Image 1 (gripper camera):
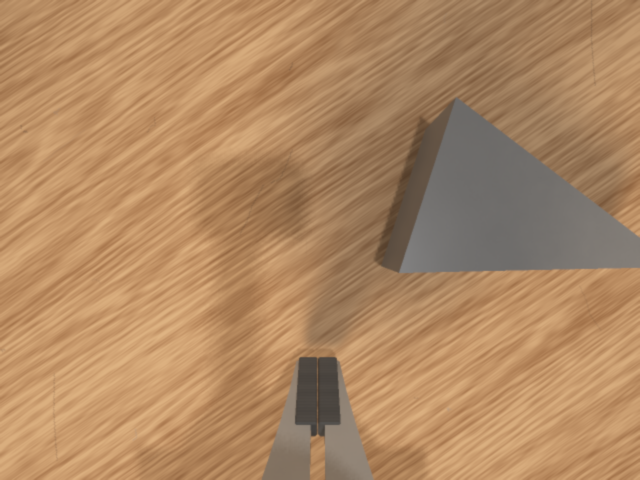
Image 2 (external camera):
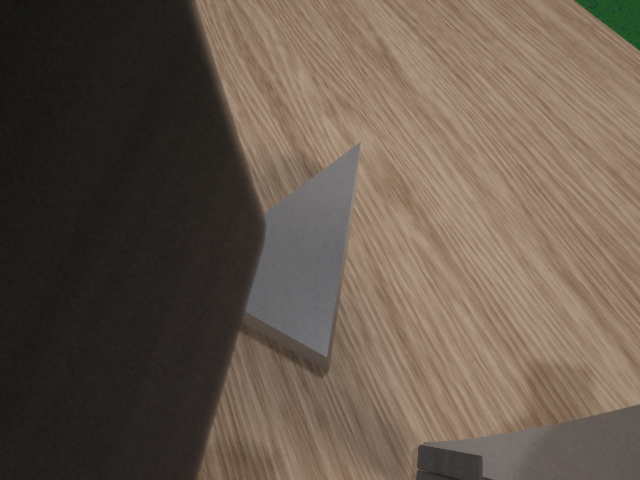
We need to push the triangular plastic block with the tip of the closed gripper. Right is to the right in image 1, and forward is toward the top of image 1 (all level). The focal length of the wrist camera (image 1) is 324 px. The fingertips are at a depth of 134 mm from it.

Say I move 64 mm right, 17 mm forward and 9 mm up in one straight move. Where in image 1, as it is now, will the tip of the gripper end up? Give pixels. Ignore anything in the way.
[482, 327]

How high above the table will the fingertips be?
16 mm

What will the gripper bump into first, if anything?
Nothing
